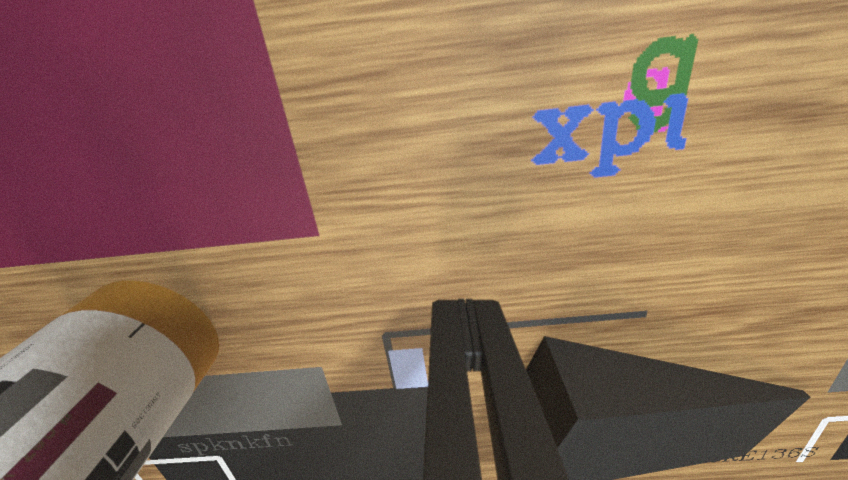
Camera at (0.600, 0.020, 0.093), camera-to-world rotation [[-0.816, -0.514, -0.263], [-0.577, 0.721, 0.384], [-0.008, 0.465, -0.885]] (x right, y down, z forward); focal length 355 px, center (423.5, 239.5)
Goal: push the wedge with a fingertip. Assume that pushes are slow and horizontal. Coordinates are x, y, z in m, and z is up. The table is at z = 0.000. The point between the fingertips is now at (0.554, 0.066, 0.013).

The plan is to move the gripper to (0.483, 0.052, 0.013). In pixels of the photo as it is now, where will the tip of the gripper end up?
(663, 382)

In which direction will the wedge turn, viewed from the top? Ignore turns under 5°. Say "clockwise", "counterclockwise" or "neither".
neither
